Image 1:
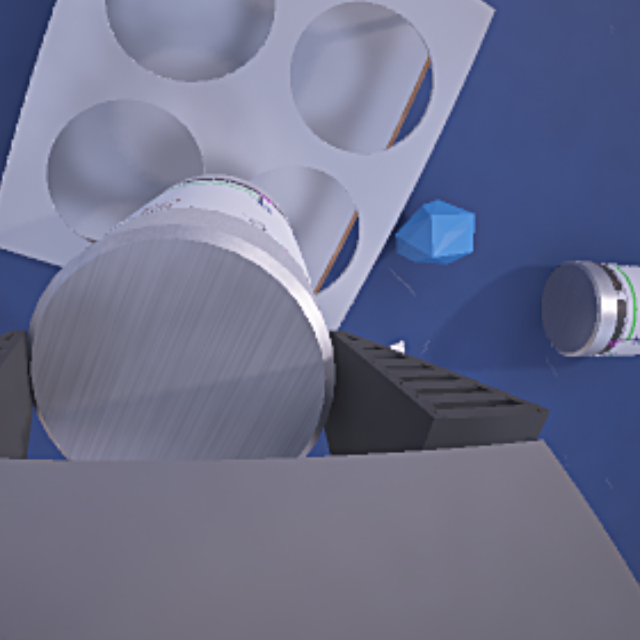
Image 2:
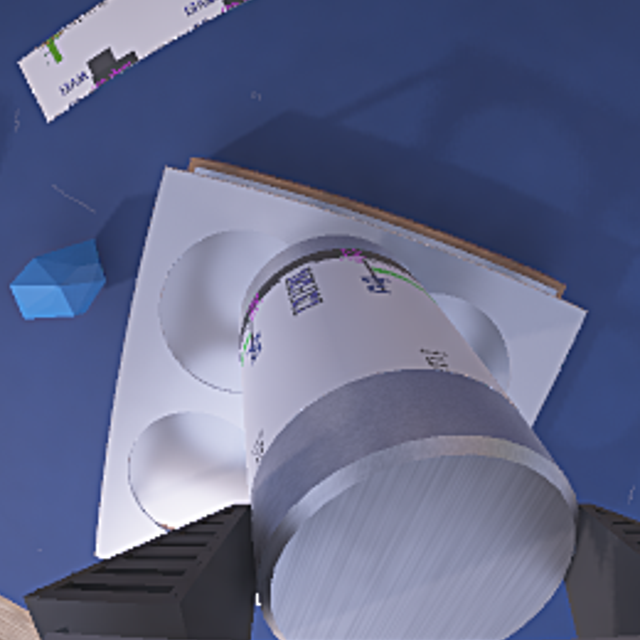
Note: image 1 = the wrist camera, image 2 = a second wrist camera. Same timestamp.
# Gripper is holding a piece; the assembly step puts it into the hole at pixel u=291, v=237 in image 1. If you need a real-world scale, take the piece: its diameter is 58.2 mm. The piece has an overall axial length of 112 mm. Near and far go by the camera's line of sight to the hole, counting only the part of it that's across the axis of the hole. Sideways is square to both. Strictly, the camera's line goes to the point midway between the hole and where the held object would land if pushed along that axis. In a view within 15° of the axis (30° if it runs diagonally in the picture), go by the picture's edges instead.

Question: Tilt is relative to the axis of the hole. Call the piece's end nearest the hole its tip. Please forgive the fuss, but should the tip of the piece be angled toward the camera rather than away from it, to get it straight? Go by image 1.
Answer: Yes
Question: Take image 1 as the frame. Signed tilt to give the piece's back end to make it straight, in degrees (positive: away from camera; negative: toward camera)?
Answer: +14°
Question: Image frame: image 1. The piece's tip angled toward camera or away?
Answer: away
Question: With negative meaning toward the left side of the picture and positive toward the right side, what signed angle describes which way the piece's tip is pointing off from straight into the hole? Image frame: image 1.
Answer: +5°
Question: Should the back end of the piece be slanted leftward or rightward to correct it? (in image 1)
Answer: It should be slanted rightward.
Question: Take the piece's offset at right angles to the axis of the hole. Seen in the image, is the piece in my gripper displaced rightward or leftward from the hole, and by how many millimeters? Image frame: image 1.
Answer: Leftward, 28.7 mm
